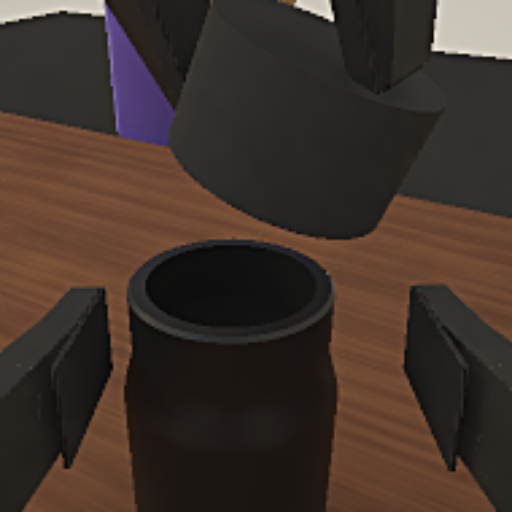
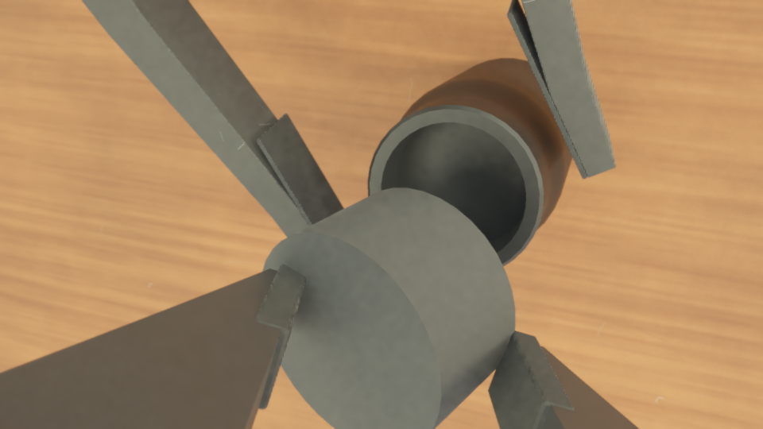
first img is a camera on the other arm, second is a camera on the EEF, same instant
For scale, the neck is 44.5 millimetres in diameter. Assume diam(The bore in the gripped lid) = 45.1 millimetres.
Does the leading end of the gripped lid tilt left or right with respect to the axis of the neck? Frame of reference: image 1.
left
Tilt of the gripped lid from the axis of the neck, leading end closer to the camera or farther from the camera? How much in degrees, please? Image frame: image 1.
farther, 4°
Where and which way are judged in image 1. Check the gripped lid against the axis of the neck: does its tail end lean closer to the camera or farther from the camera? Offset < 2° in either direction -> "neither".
closer
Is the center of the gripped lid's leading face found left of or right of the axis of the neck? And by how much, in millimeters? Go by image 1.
right, 9.2 mm
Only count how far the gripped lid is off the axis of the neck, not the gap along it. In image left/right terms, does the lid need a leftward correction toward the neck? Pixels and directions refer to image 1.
Yes
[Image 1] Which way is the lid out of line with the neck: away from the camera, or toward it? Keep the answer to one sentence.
It is out of line away from the camera.
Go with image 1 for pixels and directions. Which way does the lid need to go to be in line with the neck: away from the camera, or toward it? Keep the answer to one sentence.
It needs to go toward the camera.
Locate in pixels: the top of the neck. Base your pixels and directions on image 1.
[230, 282]
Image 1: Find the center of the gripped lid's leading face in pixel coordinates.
[275, 173]
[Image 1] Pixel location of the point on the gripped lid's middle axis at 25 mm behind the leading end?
[326, 60]
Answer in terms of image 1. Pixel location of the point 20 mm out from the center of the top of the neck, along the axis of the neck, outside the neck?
[230, 193]
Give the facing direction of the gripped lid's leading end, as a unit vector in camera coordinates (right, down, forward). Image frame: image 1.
[-0.34, 0.73, 0.59]
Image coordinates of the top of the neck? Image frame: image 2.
[451, 195]
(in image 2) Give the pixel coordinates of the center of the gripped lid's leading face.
[422, 287]
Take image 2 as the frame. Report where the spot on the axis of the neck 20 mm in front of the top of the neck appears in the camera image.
[430, 221]
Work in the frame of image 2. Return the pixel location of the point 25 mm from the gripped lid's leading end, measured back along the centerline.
[349, 338]
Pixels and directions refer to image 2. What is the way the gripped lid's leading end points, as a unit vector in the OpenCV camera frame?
[0.63, -0.34, 0.70]
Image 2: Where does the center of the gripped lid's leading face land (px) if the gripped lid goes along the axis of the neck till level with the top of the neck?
[442, 257]
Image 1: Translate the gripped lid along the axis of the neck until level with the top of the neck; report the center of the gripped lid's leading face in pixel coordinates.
[272, 253]
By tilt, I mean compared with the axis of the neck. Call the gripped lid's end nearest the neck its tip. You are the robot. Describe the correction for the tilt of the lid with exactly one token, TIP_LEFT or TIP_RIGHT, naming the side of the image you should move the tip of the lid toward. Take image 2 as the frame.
TIP_LEFT
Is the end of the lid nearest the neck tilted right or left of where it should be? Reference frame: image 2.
right
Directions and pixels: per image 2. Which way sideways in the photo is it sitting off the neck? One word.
left
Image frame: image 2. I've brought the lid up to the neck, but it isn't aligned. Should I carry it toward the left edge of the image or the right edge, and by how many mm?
The right edge, 1.8 mm
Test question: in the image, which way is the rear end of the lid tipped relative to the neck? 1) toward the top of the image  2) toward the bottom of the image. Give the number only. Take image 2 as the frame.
2
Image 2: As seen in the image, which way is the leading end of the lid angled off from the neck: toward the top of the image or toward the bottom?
top
